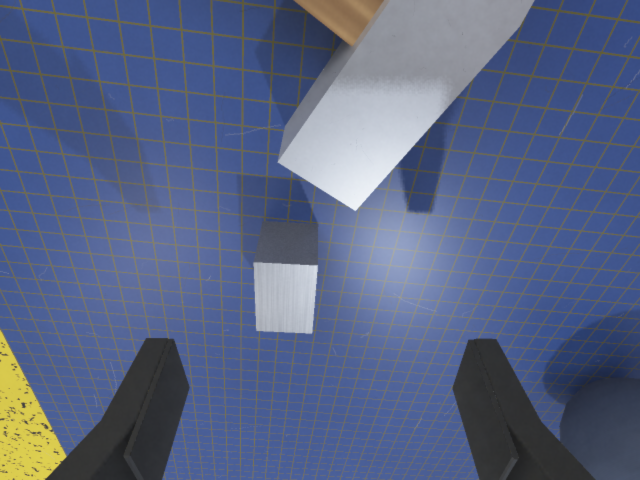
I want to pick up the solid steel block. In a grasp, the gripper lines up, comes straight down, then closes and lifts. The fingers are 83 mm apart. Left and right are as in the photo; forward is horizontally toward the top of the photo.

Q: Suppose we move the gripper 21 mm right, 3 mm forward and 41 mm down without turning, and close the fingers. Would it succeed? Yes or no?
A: No

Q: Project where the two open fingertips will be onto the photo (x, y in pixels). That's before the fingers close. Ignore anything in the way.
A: (267, 268) and (487, 268)

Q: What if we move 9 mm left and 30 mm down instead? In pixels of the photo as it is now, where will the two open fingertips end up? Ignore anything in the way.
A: (182, 293) and (411, 293)

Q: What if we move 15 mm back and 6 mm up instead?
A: (187, 411) and (454, 412)

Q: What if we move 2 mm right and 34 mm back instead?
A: (207, 423) and (445, 424)

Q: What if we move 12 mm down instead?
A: (193, 332) and (449, 333)
